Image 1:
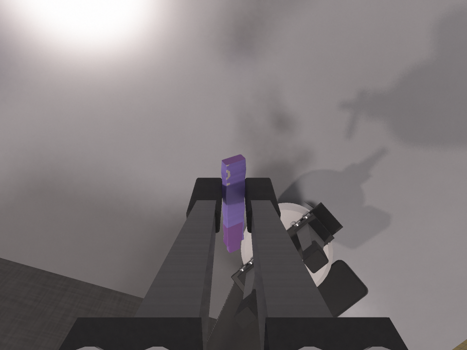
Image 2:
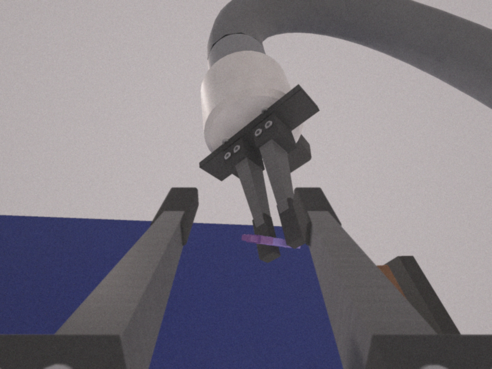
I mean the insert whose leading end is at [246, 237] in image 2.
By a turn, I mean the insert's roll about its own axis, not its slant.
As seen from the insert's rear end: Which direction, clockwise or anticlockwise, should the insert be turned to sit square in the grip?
clockwise
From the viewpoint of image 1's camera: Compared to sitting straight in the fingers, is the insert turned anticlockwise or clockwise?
anticlockwise
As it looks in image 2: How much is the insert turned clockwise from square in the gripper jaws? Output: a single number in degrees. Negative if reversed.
30
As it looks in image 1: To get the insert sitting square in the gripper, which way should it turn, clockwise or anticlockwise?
clockwise
